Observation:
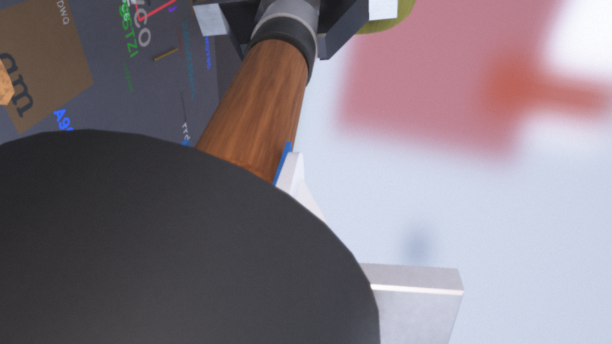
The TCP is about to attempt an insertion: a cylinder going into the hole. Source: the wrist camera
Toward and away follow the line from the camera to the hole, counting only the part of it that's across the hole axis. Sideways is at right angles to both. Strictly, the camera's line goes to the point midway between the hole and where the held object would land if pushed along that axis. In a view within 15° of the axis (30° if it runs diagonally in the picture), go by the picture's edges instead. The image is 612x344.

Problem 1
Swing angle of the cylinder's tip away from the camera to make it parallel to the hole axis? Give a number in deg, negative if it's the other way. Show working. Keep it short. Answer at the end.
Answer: Tip at (275, 71)
50 mm back along its center line: (255, 126)
If it were straight, that would be at (254, 126)
The difference has a component of 0.3 px further from the camera
At about 2.17 px/mm, that's 0.3 / 2.17 = 0.1 mm
Its tail end leans asin(0.1 / 50) = 0° that way
Final answer: 0
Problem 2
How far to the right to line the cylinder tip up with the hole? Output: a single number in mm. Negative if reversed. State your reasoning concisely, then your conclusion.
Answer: Tip at (275, 71), hole at (277, 67)
Gap along the axis ≈ 5.6 mm
Pushed straight in, it lands at (277, 67)
Its miss has a component of 0.1 px to the right
Scale that way ≈ 2.04 px/mm
Offset = 0.1 / 2.04 = 0.0 mm
Final answer: 0.0
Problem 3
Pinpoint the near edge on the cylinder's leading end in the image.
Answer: (287, 42)
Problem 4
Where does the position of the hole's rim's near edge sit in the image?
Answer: (288, 38)
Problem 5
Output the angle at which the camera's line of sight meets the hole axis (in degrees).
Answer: 25 degrees
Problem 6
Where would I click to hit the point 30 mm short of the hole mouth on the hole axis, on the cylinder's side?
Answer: (266, 95)
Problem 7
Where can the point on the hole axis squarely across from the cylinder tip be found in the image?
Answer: (275, 72)
